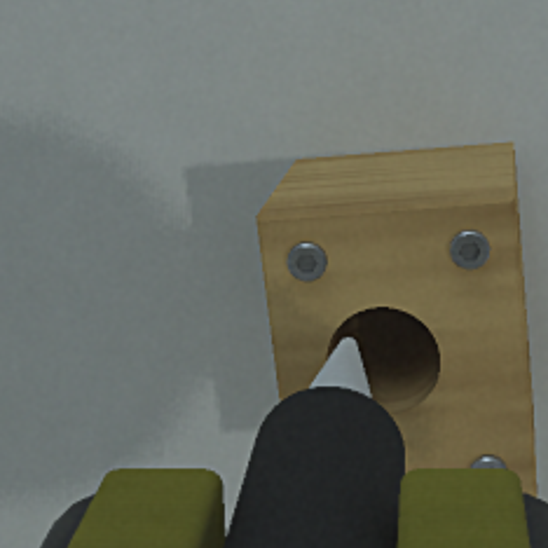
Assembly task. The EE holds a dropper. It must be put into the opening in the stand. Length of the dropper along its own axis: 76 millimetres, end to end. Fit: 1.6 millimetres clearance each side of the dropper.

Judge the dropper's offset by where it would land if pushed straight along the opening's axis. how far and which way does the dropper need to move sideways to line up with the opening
4.4 mm right

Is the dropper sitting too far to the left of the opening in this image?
Yes

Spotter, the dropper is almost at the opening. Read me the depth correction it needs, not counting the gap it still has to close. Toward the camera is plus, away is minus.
-2.2 mm

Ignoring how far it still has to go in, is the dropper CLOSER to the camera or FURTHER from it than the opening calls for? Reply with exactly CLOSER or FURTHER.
CLOSER

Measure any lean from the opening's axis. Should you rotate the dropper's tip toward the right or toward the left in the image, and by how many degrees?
Toward the right, 3°

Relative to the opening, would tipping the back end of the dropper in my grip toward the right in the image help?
No

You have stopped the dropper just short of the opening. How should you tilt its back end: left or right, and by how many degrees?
Left, 3°
